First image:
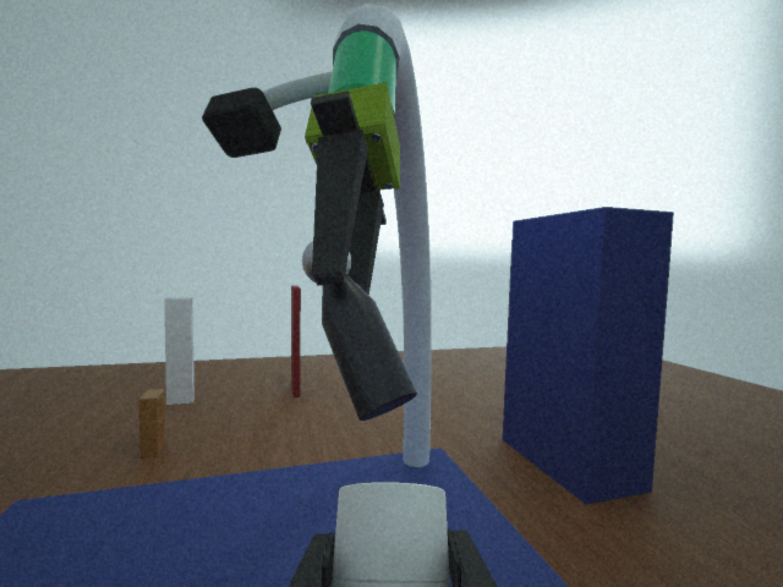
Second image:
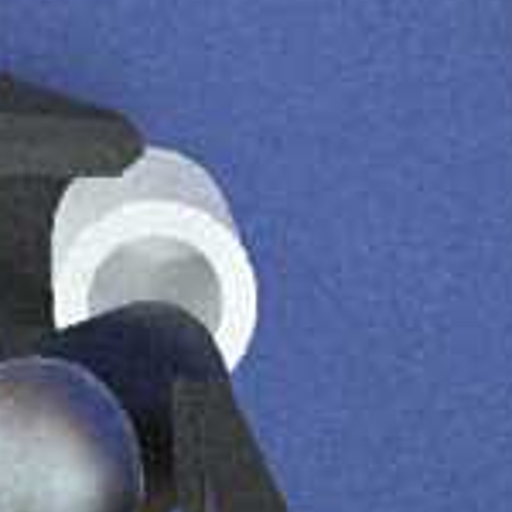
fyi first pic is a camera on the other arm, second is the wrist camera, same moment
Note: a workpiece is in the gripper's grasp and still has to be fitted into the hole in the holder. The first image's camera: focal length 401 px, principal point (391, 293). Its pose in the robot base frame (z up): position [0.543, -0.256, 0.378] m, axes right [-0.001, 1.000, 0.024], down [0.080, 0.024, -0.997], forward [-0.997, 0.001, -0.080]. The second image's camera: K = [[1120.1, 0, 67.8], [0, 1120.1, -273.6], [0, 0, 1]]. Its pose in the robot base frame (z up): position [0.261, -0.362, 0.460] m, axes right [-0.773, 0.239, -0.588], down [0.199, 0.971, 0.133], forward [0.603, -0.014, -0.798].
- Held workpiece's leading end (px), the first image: (388, 407)
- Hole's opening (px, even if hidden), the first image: (392, 491)
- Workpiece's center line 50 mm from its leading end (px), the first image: (344, 303)
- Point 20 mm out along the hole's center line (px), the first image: (393, 435)
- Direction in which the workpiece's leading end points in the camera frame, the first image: [0.40, 0.84, -0.36]
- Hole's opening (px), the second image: (155, 303)
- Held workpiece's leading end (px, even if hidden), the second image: (153, 386)
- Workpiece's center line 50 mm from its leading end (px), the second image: (84, 441)
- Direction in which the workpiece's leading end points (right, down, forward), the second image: [0.24, 0.39, 0.89]
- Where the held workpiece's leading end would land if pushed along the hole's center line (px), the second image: (138, 297)
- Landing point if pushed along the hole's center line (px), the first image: (387, 489)
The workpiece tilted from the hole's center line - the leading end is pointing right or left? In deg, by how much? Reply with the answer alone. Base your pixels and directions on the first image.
Right, 25°
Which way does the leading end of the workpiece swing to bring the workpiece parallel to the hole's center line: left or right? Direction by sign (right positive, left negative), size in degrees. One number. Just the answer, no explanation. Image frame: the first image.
-25
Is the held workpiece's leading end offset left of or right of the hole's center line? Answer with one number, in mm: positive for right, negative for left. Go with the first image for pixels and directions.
-2
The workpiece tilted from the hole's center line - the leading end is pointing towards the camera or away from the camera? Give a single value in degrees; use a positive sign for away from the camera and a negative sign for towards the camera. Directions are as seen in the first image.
+10
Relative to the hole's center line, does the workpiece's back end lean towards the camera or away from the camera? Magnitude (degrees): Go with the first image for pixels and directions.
Towards, 10°
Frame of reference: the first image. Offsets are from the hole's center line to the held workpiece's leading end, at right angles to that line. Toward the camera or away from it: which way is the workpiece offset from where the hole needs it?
Toward
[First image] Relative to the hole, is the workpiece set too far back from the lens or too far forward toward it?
Too far forward toward the lens, 3 mm.
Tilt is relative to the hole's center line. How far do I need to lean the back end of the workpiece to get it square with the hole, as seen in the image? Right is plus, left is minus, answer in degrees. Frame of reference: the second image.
11°
